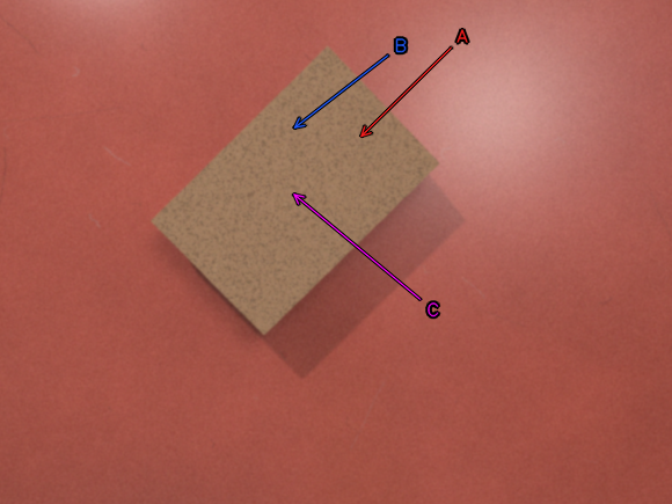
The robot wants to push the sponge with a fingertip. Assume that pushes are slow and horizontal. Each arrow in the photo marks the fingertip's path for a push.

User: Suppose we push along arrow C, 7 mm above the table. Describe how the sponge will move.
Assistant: It slides along with almost no turn.
